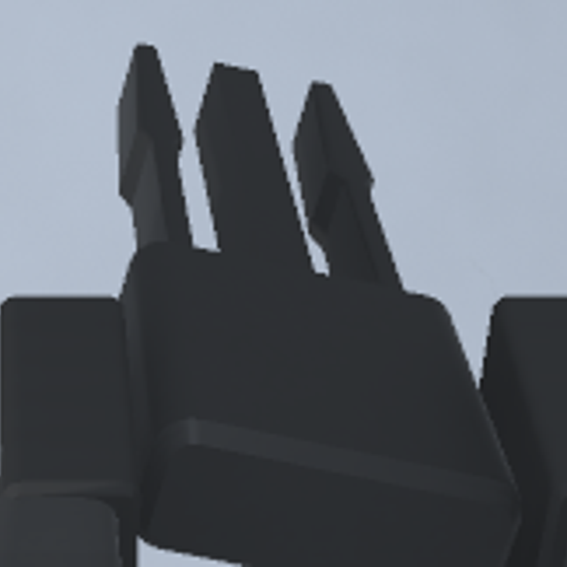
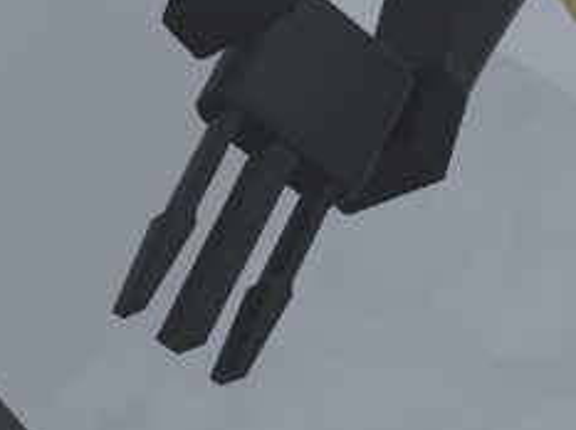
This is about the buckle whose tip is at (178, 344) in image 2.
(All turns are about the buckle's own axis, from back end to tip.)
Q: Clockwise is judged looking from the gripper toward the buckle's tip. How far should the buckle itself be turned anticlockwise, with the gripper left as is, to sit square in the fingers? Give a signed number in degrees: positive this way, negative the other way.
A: 13.4
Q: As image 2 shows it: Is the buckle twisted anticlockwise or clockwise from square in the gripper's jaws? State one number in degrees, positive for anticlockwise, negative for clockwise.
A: 13.4
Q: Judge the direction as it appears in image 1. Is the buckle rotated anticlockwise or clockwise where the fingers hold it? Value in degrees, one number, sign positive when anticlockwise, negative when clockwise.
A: -13.4
